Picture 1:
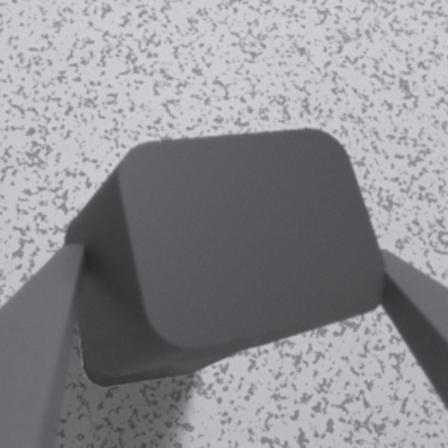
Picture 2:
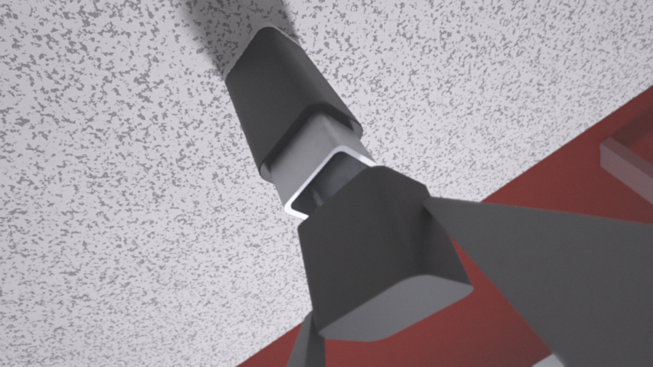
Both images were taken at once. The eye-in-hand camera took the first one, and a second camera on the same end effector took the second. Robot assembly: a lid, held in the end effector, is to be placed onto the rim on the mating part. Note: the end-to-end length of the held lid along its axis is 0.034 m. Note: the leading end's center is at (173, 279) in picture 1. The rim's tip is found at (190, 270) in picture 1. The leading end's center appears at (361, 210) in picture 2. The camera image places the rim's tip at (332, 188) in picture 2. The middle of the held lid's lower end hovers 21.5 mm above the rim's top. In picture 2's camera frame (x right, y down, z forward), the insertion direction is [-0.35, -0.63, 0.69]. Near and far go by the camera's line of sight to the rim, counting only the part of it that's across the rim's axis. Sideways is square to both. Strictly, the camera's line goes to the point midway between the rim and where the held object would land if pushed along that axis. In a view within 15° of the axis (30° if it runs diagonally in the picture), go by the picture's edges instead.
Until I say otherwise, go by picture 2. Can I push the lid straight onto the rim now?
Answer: Not yet. Tilt the lid's back end 11 degrees right and 6 degrees toward the camera, pivoting on its leading end. Turn it 4 degrees clockwise, as seen from its back end. Shift the lid 4.8 mm left and 7.8 mm away from the camera. Then push it straight on.

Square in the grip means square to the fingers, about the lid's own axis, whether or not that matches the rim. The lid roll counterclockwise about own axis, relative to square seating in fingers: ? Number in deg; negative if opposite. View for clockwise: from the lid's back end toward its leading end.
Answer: 13
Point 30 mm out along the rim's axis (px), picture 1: (219, 235)
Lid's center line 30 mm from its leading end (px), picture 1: (246, 234)
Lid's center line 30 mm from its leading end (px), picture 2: (390, 300)
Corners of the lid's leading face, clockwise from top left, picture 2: (289, 231), (373, 159), (434, 188), (351, 248)
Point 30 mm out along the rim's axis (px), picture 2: (366, 249)
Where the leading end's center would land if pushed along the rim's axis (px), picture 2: (336, 168)
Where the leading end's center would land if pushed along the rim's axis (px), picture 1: (158, 299)
